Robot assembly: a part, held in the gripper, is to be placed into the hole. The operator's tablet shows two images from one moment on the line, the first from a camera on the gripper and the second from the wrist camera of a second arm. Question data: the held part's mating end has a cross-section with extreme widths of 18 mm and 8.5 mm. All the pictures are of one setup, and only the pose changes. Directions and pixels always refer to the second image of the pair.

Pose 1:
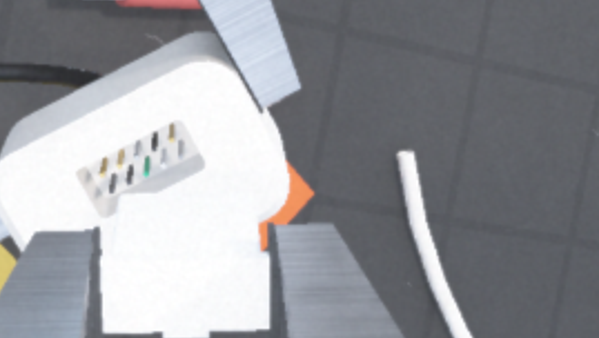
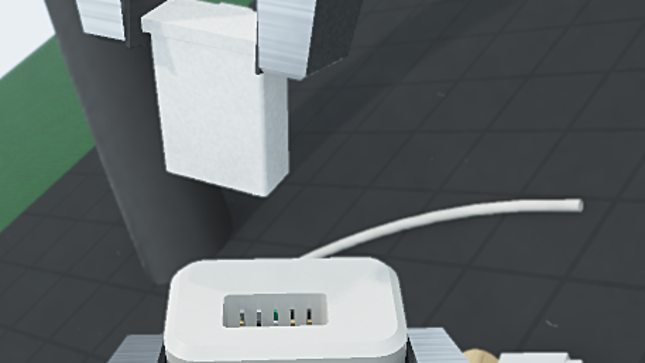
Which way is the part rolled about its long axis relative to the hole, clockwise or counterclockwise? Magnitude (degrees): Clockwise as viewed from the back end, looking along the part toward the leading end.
27° clockwise
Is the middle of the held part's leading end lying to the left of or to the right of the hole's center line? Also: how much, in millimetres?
6.8 mm left
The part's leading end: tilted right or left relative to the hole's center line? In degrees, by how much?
0°
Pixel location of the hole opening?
(275, 309)
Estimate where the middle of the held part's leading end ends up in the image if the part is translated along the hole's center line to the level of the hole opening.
(236, 302)
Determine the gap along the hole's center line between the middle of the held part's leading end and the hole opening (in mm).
27.0

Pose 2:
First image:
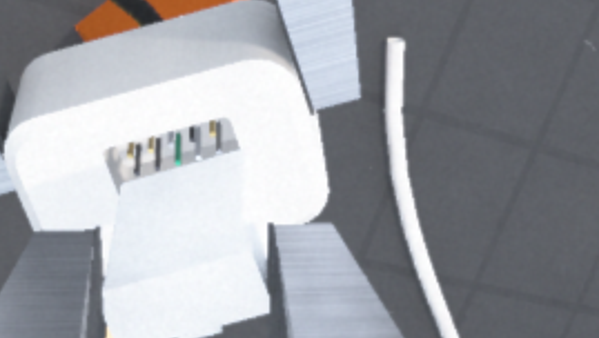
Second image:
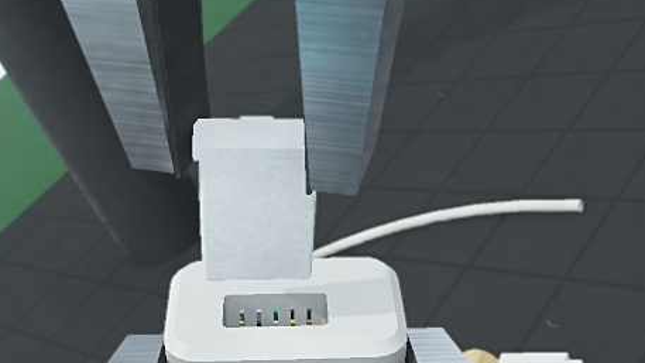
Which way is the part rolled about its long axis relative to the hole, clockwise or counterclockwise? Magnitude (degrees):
3° counterclockwise
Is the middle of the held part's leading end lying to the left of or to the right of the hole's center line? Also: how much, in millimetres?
2.9 mm left
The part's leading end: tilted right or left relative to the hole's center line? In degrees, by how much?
3° left
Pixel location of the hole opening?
(275, 309)
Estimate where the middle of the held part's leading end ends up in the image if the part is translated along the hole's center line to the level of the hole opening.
(259, 310)
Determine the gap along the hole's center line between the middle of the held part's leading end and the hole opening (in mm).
10.0

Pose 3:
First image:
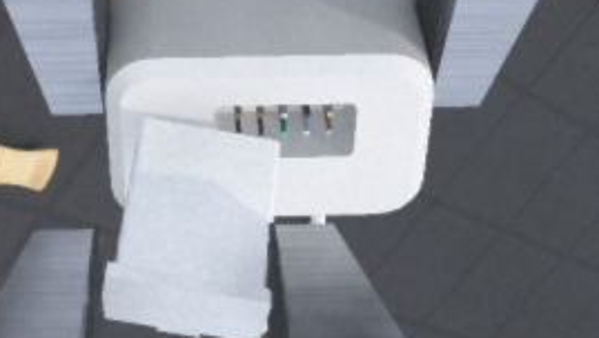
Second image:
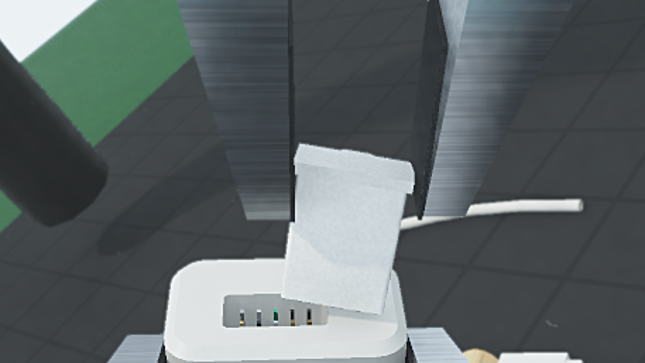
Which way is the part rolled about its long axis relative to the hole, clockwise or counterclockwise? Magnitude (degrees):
9° clockwise
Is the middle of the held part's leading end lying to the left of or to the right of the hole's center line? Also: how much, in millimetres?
10.3 mm right
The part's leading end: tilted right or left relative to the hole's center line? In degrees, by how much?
8° left
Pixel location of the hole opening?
(275, 309)
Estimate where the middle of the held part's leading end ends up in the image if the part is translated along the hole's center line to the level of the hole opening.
(333, 306)
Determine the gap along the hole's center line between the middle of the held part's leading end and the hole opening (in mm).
2.5

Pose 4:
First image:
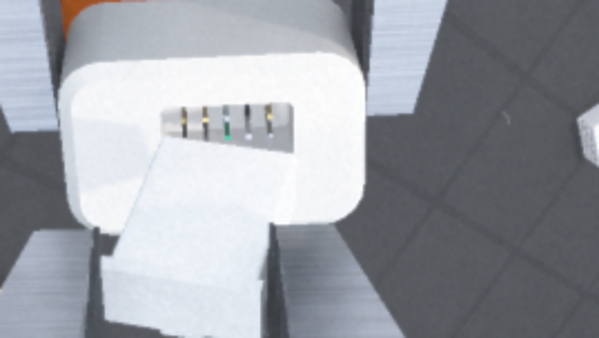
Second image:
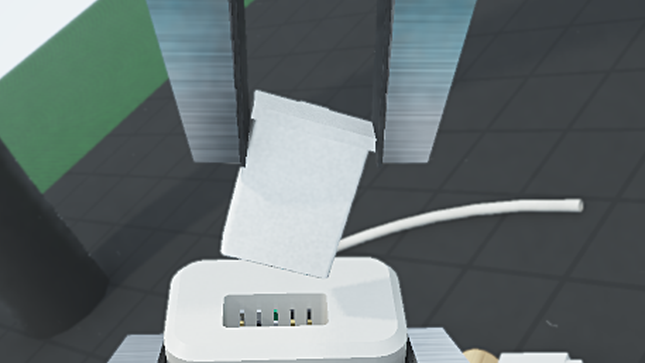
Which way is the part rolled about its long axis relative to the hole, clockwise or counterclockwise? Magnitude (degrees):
2° clockwise
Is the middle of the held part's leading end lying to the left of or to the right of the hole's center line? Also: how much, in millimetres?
0.2 mm right
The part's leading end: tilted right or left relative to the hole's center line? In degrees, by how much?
16° left
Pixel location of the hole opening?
(275, 309)
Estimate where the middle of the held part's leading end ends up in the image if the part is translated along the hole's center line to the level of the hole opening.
(276, 316)
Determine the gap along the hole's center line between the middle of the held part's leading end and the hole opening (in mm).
12.9
